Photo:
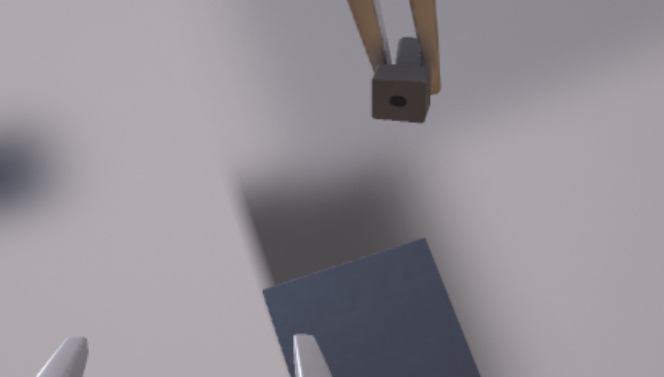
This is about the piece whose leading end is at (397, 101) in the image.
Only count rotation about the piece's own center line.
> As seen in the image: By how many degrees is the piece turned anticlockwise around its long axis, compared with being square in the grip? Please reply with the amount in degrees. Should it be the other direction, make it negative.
-12
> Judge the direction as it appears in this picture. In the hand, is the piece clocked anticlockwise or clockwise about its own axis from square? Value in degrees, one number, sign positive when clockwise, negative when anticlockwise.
12
